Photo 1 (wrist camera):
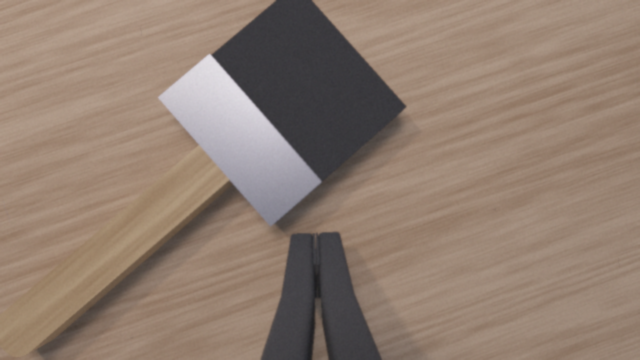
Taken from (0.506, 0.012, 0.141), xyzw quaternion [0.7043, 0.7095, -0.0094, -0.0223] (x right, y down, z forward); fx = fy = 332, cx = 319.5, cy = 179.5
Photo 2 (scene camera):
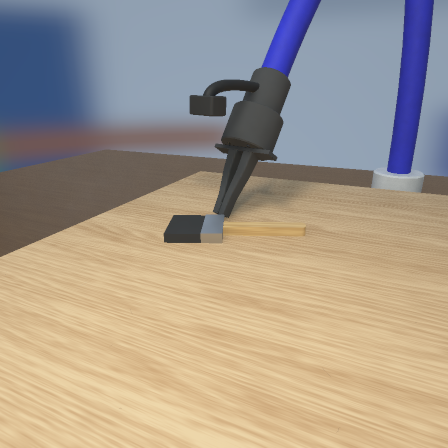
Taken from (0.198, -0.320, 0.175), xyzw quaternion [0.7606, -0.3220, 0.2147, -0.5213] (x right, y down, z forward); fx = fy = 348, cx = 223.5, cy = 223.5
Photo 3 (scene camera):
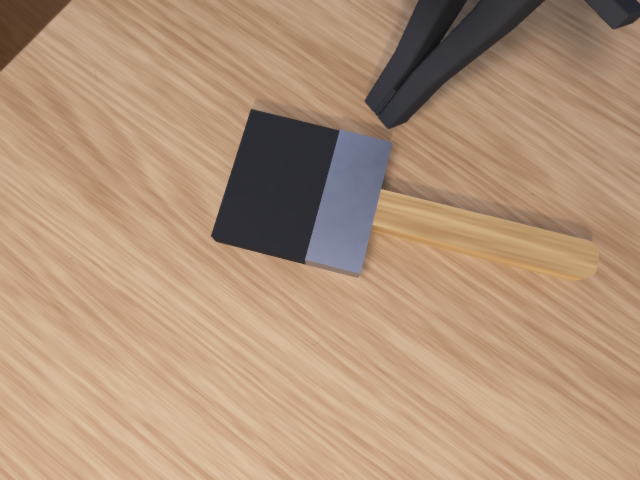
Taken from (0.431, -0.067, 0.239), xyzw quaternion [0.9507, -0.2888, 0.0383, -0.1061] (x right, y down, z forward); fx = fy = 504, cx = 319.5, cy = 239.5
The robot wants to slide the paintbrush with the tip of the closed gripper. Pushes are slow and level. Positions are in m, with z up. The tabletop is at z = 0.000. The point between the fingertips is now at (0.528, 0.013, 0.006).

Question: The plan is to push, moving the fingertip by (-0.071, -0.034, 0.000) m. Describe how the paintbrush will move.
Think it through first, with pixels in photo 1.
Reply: The push goes from (316, 249) to (233, 74).
In photo 1, it goes mostly up.
The center of mass is at (230, 153).
The push's line passes right of the center of mass.
Pushing up, right of the center of mass, turns it counterclockwise.
Answer: It slides, and turns counterclockwise by about 35° (seen from above).
